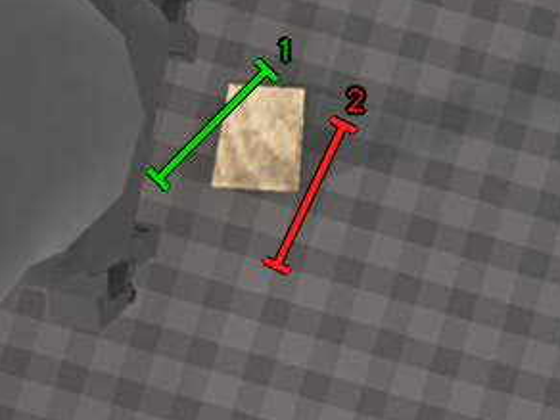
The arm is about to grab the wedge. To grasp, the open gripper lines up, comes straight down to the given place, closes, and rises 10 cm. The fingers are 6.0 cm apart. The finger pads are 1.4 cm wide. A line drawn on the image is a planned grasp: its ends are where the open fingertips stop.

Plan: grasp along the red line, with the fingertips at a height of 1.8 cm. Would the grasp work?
No.
